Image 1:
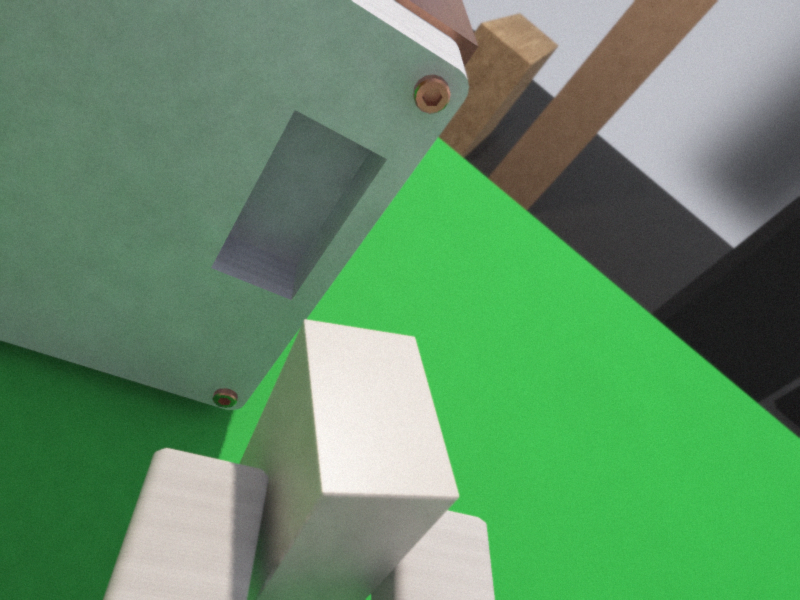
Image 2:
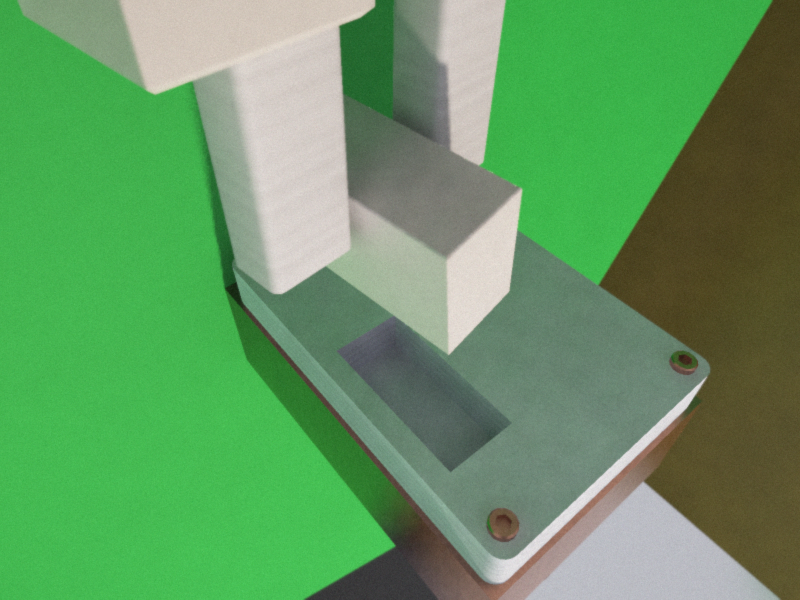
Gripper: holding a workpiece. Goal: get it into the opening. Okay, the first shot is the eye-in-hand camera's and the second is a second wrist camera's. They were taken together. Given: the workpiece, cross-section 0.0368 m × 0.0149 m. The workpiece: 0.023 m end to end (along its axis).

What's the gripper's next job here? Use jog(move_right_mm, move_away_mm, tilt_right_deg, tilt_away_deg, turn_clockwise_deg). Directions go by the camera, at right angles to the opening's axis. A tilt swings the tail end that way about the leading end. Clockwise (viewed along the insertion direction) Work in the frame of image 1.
jog(-7.4, -2.5, -9, 0, 8)
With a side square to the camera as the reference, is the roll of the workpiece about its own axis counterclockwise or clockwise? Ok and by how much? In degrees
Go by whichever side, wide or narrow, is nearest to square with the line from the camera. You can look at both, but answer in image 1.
22° clockwise
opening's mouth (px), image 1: (293, 217)
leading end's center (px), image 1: (314, 413)
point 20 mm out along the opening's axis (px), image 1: (281, 287)
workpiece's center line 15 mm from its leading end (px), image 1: (325, 511)
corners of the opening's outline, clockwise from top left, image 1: (294, 109), (387, 159), (291, 300), (210, 267)
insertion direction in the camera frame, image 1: [-0.04, -0.69, 0.73]
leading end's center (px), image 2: (392, 263)
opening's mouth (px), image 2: (419, 385)
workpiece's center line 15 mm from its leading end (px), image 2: (383, 200)
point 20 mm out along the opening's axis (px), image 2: (422, 328)
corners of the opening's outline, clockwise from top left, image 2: (336, 350), (395, 314), (512, 423), (450, 472)
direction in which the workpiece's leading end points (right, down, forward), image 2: [0.08, 0.57, 0.82]
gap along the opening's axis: 43 mm
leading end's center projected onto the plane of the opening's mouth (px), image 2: (393, 404)
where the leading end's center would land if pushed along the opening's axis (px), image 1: (329, 233)
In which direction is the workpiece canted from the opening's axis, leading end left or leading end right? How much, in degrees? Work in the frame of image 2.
4° right
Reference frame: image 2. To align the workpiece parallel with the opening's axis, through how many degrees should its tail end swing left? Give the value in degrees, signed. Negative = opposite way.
-4
